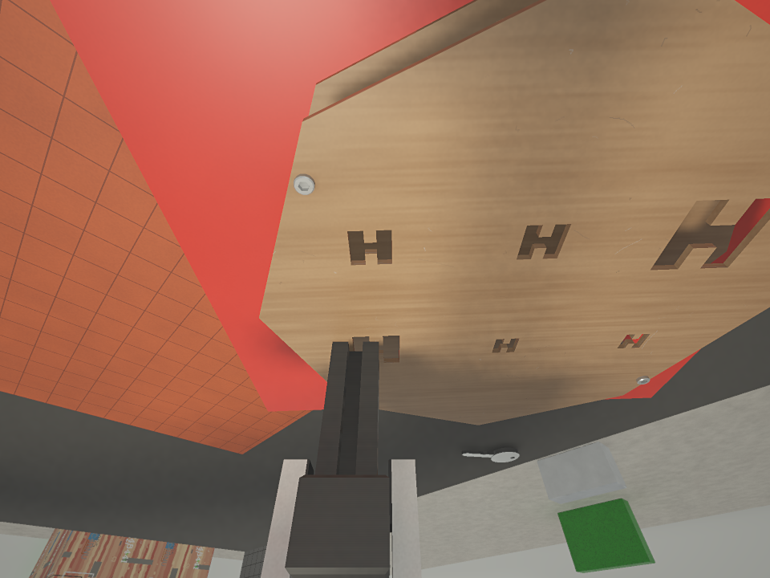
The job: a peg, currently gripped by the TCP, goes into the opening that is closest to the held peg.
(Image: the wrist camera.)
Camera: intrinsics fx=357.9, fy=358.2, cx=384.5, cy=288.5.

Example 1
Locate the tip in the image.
[356, 355]

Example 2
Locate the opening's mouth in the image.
[376, 350]

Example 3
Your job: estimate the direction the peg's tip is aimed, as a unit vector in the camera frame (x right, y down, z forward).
[0.00, -0.69, 0.72]

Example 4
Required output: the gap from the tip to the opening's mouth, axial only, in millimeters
1 mm

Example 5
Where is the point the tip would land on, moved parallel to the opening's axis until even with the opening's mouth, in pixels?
[356, 354]

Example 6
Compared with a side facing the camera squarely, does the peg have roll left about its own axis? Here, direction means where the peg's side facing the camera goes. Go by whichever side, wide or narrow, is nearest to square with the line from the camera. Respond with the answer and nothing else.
Yes

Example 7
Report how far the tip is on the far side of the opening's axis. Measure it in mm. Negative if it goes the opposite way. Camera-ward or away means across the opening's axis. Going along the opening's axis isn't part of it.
2

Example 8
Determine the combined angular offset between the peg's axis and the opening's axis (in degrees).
2°
